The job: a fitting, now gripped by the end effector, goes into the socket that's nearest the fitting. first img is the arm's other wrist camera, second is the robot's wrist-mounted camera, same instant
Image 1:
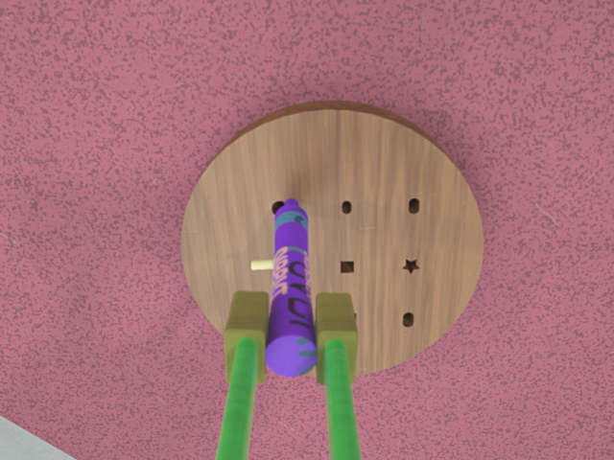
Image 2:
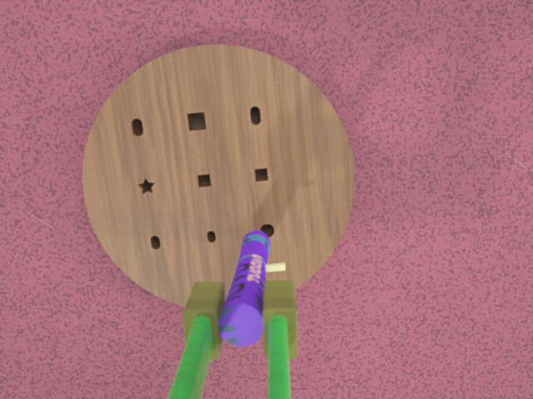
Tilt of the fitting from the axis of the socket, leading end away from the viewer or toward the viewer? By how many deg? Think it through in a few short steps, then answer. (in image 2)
If it were straight, the fitting would be seen about 17° from end-on
It's seen about 16° from end-on
Its tail end leans 17 - 16 = 1° toward the viewer, so its leading end points away from the viewer
Answer: away, 1°
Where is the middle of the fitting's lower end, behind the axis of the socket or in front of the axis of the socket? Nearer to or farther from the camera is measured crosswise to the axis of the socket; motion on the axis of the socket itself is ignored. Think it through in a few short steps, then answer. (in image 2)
Image 2: leading end at (257, 235), socket at (267, 230)
Image 1: leading end at (291, 204), socket at (280, 208)
Let g be the gap along the axis, d the offset away from image 2's camera, and s the offset to the right in image 2
s ≈ -4.2 mm
In image 2 it looks 1.4 mm out along the axis: 0.28 g + 0.96 d + 0.04 s = 1.4
In image 1 it looks -2.3 mm out along the axis: 0.4 g - 0.88 d + 0.26 s = -2.3
Solving: g = 0.3 mm, d = 1.5 mm
Answer: behind
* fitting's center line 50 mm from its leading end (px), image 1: (291, 278)
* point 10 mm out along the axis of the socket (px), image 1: (277, 220)
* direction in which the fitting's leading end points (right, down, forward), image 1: [-0.03, -0.44, 0.90]
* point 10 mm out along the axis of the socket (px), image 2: (268, 237)
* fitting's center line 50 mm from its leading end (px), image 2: (249, 278)
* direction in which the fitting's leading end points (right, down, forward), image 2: [0.03, -0.19, 0.98]
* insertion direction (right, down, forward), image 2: [-0.04, -0.20, 0.98]
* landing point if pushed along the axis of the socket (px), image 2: (257, 235)
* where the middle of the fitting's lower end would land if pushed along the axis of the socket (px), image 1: (291, 204)
